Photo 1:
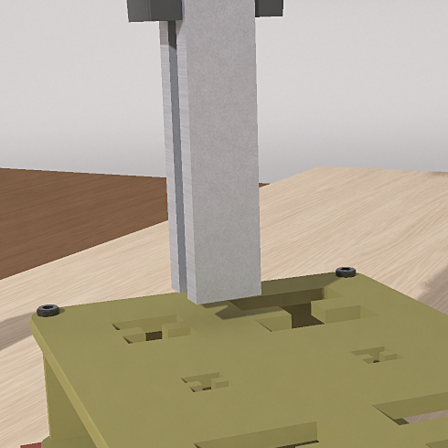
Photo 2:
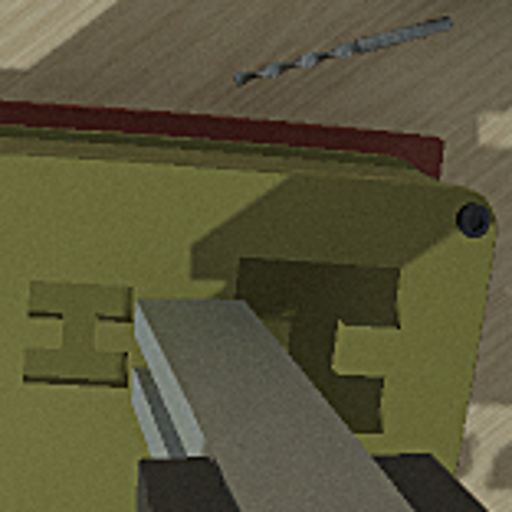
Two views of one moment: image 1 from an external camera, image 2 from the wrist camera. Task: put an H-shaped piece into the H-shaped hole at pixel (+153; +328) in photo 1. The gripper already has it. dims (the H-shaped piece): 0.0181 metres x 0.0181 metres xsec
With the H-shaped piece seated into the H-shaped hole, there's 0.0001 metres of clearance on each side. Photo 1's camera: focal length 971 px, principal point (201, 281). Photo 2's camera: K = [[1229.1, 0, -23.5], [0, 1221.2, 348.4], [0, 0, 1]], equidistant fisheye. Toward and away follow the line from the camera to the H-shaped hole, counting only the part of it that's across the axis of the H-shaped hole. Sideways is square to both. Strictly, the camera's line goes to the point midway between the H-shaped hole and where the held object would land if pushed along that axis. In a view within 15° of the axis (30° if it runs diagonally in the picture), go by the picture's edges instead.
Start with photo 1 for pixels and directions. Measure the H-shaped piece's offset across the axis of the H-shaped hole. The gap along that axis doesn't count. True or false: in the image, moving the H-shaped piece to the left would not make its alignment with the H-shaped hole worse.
True

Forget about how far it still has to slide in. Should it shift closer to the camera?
Yes

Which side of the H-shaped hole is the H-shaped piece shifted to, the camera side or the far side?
The far side, 6 mm.
